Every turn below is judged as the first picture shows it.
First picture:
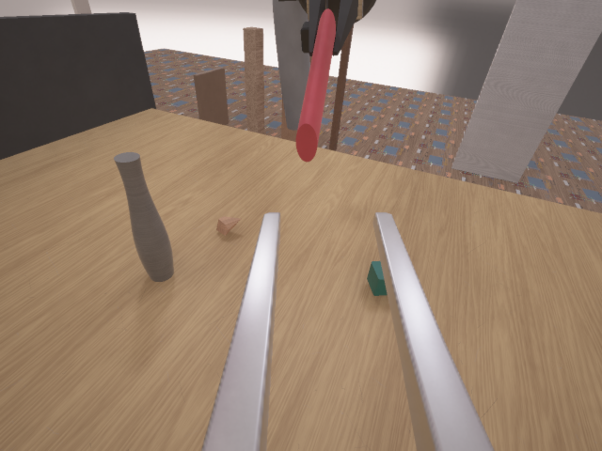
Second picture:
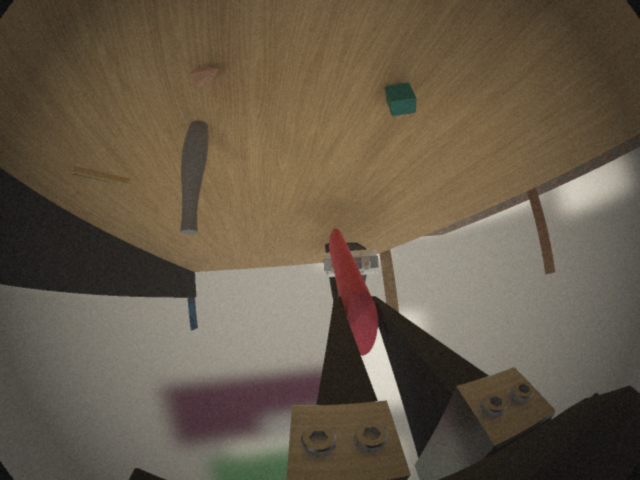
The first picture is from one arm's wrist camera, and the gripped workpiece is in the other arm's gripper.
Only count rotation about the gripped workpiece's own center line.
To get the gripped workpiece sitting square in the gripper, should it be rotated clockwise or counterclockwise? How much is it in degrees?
Counterclockwise, 6 degrees
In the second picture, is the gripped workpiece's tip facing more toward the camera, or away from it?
Away
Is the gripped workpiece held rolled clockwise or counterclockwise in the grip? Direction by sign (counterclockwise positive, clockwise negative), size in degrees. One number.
-6
